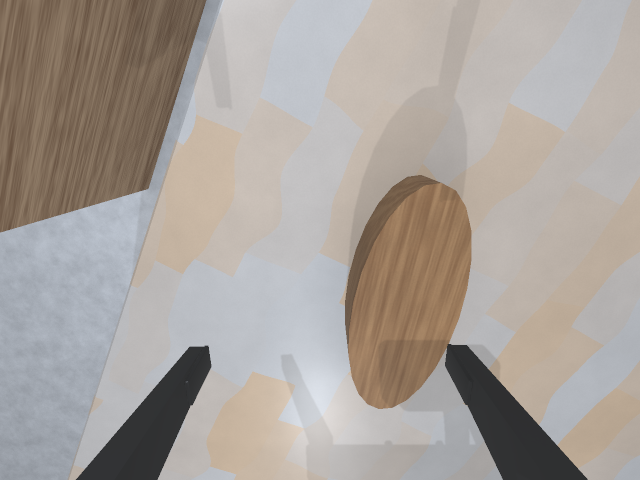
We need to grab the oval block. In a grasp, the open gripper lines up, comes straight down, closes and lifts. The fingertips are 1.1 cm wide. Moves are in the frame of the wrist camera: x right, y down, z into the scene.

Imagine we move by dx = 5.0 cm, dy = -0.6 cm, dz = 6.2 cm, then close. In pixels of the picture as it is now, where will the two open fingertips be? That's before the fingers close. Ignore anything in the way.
(324, 310) and (486, 308)

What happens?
It's held firmly, and lifts cleanly.

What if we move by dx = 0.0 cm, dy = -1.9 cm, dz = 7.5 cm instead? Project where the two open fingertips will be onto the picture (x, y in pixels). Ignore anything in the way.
(249, 286) and (400, 285)

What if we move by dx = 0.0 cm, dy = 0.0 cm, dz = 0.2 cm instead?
(212, 353) and (443, 352)

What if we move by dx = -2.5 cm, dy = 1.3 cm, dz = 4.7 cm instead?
(195, 348) and (370, 347)

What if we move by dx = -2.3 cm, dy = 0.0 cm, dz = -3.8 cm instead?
(93, 399) and (418, 399)

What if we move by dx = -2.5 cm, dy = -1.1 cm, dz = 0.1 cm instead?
(152, 330) and (385, 328)

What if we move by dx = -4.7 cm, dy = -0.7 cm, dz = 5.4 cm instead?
(163, 310) and (331, 309)

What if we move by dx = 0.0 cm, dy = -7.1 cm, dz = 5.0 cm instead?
(239, 204) and (411, 202)

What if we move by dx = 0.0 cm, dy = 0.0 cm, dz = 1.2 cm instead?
(218, 345) and (434, 344)
